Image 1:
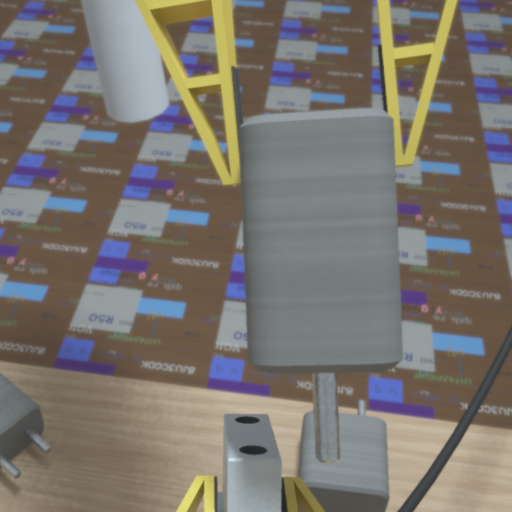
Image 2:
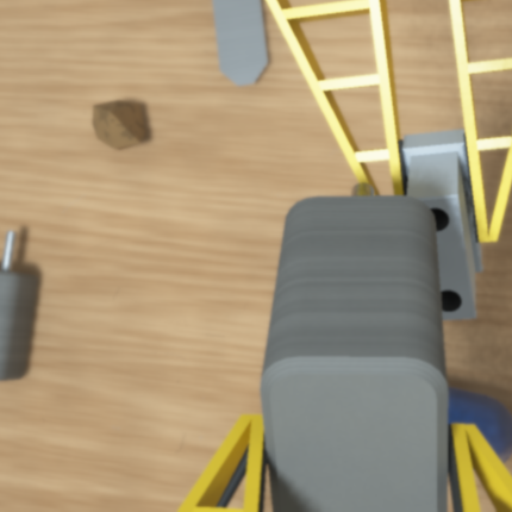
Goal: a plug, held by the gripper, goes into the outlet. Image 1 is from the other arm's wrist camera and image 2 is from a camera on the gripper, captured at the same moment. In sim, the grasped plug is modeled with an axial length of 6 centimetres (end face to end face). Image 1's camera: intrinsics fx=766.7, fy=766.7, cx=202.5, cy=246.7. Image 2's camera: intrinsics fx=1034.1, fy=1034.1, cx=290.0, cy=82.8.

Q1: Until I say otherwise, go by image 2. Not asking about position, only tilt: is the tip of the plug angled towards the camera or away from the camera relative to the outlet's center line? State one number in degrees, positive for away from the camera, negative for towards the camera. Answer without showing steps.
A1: -3

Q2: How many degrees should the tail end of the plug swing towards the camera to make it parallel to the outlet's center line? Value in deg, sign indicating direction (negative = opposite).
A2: 3

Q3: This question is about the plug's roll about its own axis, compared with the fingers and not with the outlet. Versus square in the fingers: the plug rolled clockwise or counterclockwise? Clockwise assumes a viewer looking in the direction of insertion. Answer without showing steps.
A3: Counterclockwise

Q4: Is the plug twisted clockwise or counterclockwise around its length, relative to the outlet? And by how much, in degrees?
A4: 8° clockwise

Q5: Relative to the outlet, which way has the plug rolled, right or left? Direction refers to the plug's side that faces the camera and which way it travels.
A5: Right

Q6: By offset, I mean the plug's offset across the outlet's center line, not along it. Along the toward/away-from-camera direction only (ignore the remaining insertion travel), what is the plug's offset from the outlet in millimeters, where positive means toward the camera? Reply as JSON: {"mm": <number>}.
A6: {"mm": 5.4}

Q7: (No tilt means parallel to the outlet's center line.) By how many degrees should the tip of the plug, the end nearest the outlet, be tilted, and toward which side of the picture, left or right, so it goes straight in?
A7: 4° to the right

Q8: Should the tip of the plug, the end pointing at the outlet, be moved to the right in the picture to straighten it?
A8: Yes
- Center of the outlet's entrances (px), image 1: [250, 434]
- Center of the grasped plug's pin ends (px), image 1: [326, 445]
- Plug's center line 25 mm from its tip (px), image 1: [321, 314]
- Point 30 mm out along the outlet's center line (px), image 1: [252, 286]
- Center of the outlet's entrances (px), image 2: [442, 261]
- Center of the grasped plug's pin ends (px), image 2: [364, 231]
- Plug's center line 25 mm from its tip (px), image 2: [361, 314]
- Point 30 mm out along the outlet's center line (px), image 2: [439, 359]
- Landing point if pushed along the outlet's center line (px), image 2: [364, 229]
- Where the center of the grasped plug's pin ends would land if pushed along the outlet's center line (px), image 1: [326, 449]

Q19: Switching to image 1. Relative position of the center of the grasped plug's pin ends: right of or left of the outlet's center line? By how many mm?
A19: 14.9 mm right

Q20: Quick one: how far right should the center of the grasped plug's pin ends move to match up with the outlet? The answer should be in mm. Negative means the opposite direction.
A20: -14.9

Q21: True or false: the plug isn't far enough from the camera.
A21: True

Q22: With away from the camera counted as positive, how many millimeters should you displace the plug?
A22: 7.0 mm
